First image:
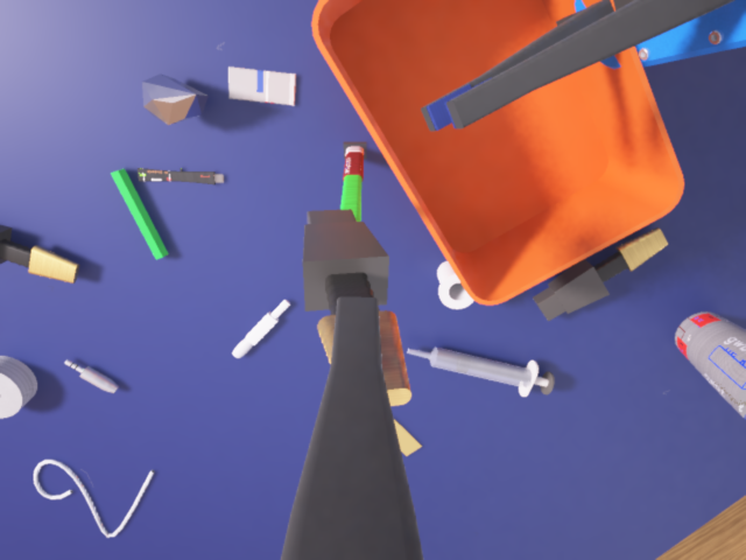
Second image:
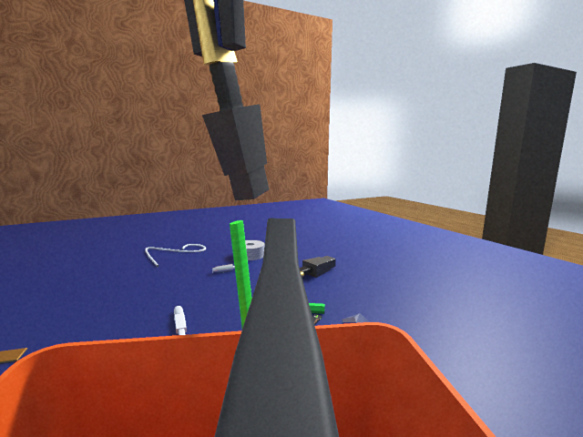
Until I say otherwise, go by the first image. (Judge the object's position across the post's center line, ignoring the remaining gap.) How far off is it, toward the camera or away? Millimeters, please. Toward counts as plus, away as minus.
+6.2 mm
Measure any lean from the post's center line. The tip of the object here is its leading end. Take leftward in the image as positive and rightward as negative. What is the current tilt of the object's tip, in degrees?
10°
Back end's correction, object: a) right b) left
b
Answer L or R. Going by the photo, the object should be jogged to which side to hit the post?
R
